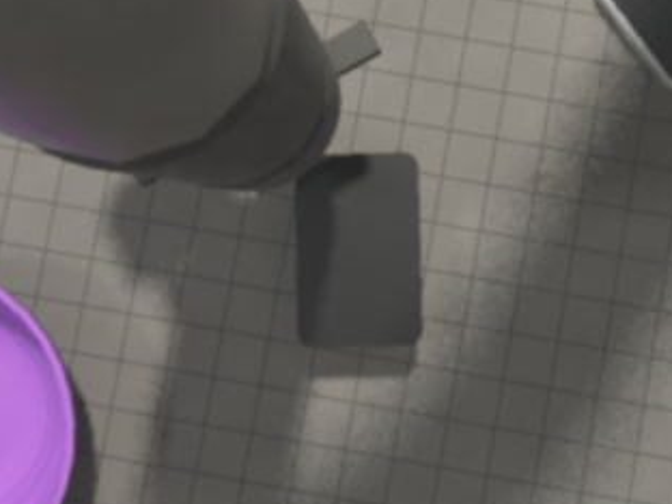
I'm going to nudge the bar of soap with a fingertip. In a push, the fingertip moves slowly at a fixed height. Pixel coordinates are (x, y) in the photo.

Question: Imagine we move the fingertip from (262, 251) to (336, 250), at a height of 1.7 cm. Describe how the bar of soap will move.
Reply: It slides along with almost no turn.
